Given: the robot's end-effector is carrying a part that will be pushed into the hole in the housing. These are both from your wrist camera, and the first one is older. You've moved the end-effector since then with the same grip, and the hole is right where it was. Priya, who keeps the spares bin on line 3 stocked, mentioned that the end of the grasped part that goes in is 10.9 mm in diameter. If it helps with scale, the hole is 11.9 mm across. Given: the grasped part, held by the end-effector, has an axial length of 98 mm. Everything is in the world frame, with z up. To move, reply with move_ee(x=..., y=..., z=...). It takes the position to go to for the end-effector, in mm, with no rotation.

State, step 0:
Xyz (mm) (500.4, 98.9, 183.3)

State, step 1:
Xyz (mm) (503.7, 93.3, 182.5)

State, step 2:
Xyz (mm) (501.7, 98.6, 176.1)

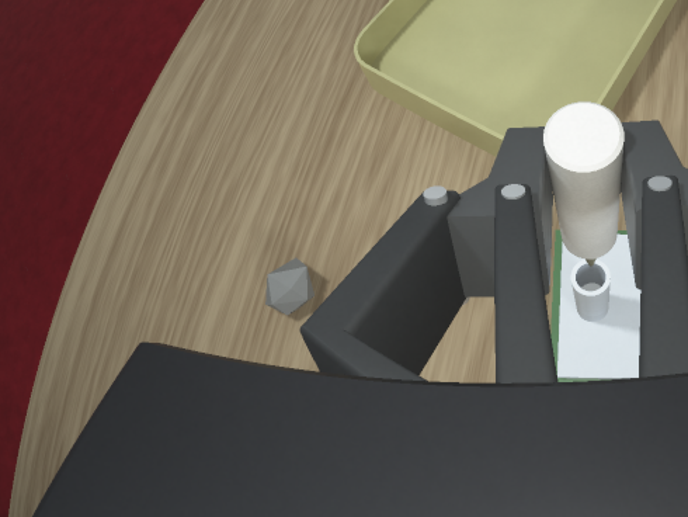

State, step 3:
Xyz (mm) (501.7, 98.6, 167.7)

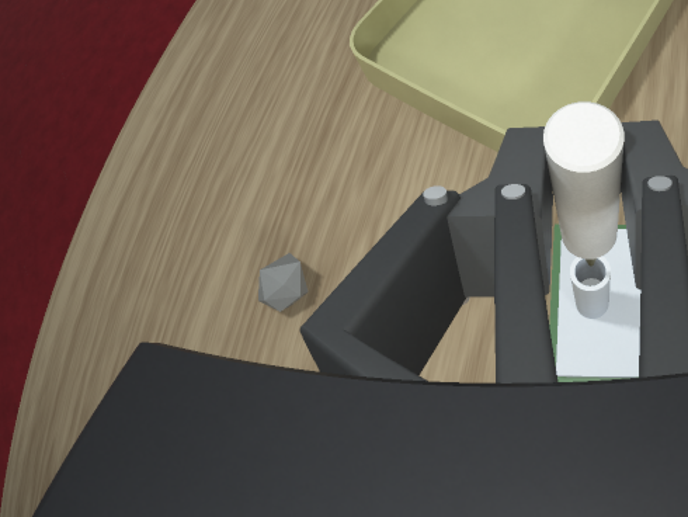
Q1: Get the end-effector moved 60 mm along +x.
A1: move_ee(x=561.7, y=98.6, z=167.7)
